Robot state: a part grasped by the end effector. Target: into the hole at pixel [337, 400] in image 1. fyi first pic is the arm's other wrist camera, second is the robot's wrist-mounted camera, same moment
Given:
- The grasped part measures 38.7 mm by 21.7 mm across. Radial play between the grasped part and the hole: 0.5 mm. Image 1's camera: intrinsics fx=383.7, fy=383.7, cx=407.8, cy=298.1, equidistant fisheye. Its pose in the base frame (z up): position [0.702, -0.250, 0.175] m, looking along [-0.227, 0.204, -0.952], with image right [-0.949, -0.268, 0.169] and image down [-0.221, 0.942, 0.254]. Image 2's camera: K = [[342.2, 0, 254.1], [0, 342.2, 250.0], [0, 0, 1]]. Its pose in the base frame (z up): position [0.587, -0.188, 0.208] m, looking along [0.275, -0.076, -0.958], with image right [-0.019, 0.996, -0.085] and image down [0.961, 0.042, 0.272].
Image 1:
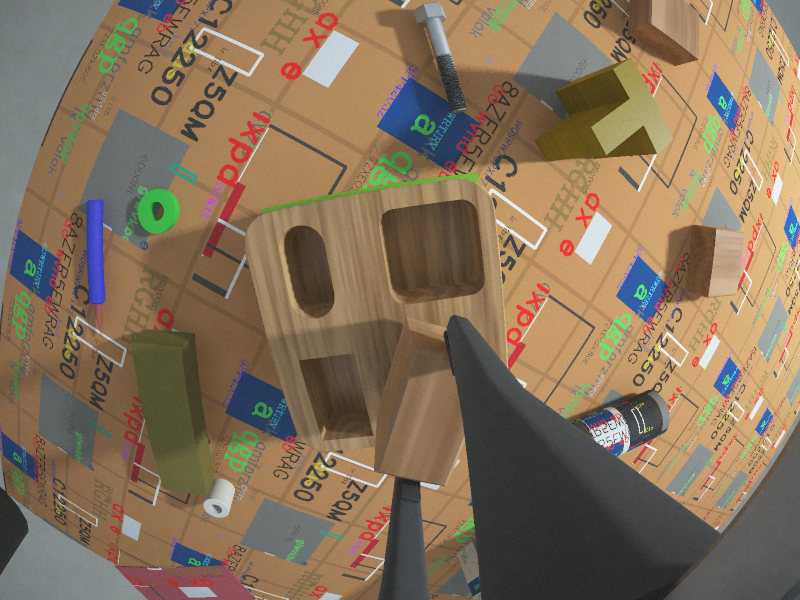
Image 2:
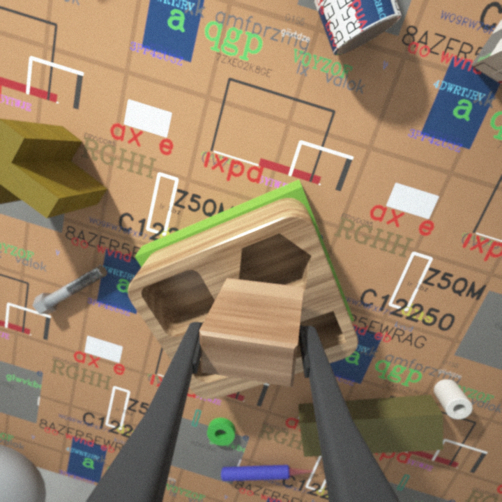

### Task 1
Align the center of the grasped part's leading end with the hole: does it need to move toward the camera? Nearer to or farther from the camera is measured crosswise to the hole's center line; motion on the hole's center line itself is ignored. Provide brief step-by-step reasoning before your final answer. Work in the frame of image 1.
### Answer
Image 1: leading end at (418, 372), hole at (337, 400)
Image 2: leading end at (264, 299), hole at (306, 338)
Let g be the gap along the axis, d the offset away from image 1's camera, and s the offset to the right in image 1
s ≈ 30.6 mm
In image 1 it looks -18.4 mm out along the axis: 0.54 g + 0.83 d - 0.15 s = -18.4
In image 2 it looks -17.7 mm across the axis (right is positive): 1.0 d + 0.07 s = -17.7
Solving: g = 4.9 mm, d = -19.8 mm
=> No
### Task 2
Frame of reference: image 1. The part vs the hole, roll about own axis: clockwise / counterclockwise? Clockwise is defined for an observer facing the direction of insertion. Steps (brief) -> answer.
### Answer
Across its leading end, its midline runs from (394, 365) to (442, 378)
Matched to the hole, that would run from (393, 376) to (444, 367)
So it's rolled about 26° clockwise
=> Clockwise
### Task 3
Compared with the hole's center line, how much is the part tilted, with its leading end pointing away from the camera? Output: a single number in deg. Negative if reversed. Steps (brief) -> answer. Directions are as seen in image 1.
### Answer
If it were straight, the part would be seen about 27° from end-on
It's seen about 19° from end-on
Its rear end leans 27 - 19 = 8° toward the camera, so its leading end points away from the camera
=> 8
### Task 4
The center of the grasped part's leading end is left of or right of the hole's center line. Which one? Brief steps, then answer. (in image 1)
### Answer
Leading end at (418, 372), hole at (337, 400)
Gap along the axis ≈ 4.8 mm
Pushed straight in, it lands at (418, 366)
Its miss has a component of 77.0 px right
Scale that way ≈ 2.52 px/mm
Offset = 77.0 / 2.52 = 30.6 mm
=> Right
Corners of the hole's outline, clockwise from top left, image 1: (298, 360), (354, 353), (373, 435), (322, 440)
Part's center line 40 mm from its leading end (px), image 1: (429, 416)
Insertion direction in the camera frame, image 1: [-0.02, -0.28, 0.96]
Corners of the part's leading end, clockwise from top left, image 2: (229, 279), (301, 287), (297, 320), (229, 310)
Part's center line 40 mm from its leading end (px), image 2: (248, 352)
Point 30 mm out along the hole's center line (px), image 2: (313, 378)
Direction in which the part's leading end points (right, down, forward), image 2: [0.18, -0.41, 0.90]
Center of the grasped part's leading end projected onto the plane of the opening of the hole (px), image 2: (264, 294)
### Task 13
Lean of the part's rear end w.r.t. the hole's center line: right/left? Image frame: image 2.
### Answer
Left
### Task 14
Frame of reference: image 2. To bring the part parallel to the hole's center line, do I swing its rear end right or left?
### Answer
Right
